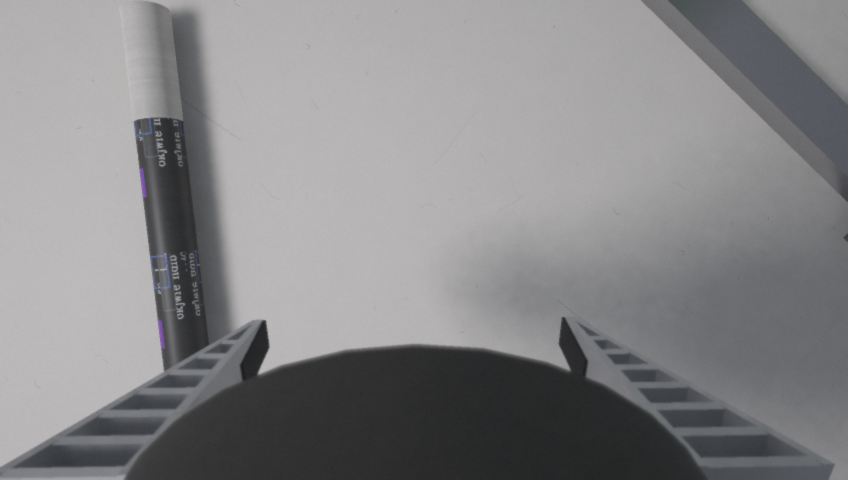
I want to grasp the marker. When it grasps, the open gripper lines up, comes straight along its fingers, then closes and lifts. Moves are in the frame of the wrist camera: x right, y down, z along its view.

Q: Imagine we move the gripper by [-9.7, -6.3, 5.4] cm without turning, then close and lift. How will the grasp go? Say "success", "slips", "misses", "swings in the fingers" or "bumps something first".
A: success
